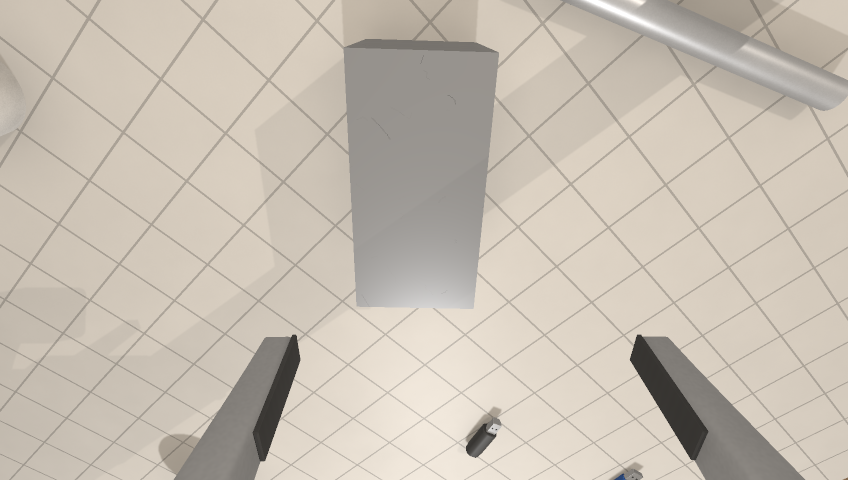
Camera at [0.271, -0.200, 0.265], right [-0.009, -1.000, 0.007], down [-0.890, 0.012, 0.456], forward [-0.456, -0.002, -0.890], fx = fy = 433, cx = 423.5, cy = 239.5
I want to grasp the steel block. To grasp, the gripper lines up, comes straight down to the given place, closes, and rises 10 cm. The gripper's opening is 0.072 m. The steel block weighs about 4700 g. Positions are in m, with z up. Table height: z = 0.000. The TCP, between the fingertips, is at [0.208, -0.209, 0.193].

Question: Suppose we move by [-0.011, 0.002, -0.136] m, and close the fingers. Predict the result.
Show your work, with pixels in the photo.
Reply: Open fingertips: [364, 181] and [506, 181]
Their height above the table: 0.057 m
Way in: a finger hits the steel block at [357, 205].
Answer: A finger hits the steel block on the way in.

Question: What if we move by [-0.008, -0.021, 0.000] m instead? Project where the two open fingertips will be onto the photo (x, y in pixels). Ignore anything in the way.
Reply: [397, 374] and [717, 374]

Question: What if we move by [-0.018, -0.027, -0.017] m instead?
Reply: [423, 354] and [689, 354]

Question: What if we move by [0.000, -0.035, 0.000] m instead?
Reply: [461, 345] and [793, 344]
